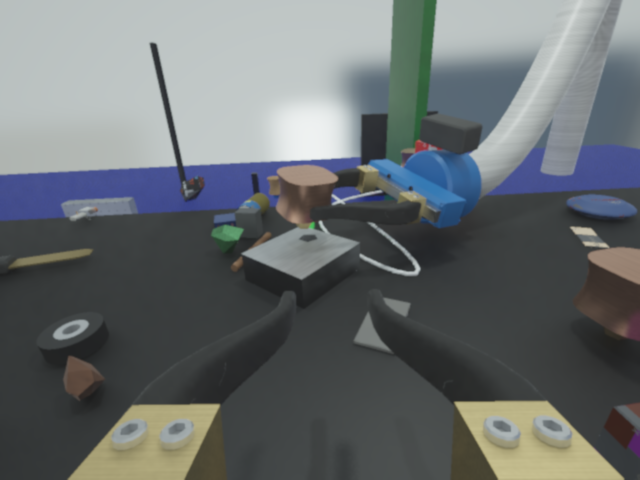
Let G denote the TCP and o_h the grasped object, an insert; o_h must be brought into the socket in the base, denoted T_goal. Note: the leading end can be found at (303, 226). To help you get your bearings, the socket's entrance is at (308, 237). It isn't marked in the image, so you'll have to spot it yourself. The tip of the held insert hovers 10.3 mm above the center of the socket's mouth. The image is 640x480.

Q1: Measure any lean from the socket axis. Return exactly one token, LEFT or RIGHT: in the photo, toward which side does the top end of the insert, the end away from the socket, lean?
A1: RIGHT
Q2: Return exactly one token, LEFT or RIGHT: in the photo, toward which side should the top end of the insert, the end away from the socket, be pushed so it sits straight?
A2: LEFT
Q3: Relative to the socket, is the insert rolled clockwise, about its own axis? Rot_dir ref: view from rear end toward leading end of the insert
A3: yes
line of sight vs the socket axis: 66 deg
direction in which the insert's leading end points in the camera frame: [-0.09, 0.86, 0.51]
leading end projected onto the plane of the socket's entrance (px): (304, 236)
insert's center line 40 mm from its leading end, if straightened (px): (300, 182)
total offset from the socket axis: 5 mm
